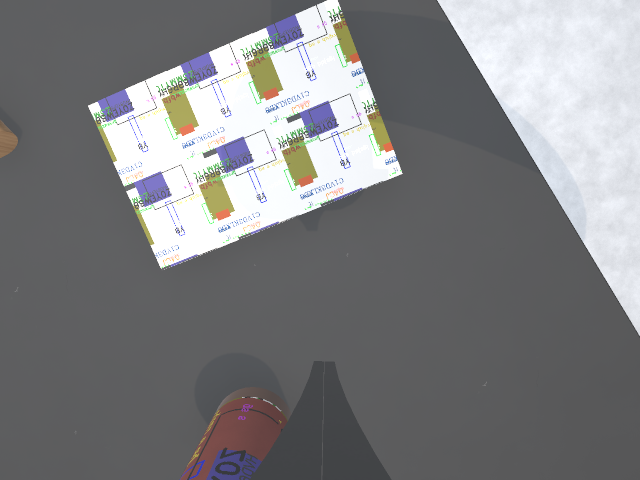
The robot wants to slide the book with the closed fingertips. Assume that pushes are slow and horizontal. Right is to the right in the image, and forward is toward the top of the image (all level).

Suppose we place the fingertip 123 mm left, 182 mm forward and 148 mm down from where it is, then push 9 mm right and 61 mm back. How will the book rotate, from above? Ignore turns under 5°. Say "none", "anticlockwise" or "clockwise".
anticlockwise
